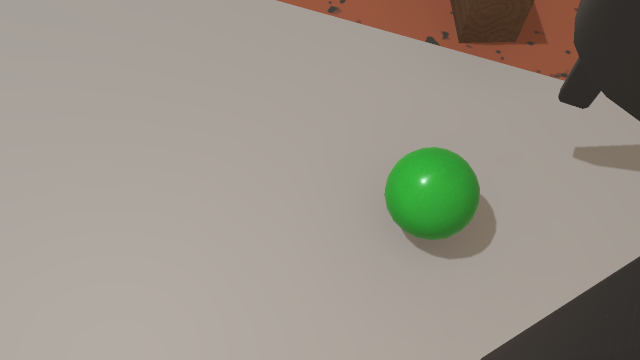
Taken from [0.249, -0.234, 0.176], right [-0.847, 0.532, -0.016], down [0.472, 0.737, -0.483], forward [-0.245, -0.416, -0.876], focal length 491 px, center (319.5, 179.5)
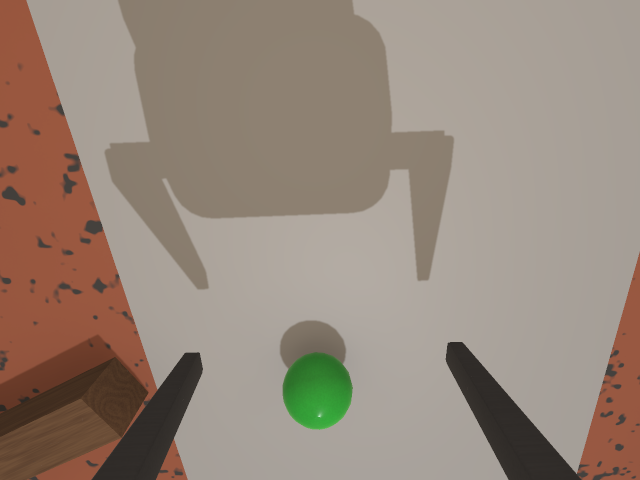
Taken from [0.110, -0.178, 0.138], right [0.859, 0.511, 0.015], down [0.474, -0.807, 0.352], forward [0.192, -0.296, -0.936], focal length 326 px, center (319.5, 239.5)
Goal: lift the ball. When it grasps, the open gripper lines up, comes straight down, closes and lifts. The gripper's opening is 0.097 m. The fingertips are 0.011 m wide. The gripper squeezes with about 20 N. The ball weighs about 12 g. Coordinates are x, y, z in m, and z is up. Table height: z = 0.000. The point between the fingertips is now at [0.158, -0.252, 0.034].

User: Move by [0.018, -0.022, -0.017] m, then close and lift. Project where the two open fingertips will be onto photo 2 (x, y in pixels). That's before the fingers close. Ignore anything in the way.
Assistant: [230, 382] and [434, 374]

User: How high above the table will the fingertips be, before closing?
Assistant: 0.017 m

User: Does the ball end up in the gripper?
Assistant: Yes.

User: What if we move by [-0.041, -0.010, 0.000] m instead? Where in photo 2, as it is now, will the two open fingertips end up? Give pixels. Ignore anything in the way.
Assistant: [90, 335] and [345, 325]

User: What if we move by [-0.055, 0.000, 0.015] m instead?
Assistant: [27, 323] and [329, 312]

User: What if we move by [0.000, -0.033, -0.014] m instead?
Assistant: [182, 390] and [390, 382]

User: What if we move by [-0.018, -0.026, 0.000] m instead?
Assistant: [134, 387] and [371, 377]

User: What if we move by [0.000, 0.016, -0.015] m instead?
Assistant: [228, 310] and [457, 301]

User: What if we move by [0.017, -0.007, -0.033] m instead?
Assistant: [248, 339] and [440, 331]
